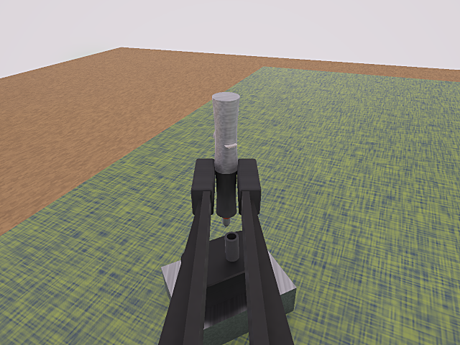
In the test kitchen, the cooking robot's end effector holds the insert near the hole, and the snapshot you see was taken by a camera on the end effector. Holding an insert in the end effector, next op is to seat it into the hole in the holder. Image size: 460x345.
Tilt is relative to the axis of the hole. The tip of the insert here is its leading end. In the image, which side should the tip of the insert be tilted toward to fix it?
Right
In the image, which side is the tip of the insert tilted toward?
Left
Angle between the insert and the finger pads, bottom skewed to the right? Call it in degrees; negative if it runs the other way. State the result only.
0
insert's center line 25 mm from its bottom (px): x=226, y=191
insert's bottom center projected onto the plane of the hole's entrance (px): x=226, y=233
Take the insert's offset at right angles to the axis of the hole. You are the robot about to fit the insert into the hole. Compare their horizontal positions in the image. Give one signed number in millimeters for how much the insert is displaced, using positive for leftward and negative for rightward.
+2.8 mm
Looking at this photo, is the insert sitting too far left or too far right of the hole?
It's sitting too far left.
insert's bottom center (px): x=226, y=225
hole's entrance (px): x=231, y=236
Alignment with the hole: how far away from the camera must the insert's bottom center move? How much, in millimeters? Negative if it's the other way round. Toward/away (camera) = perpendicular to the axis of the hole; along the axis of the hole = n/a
-2.4
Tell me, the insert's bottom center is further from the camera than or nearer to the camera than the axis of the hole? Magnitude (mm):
2.4 mm further
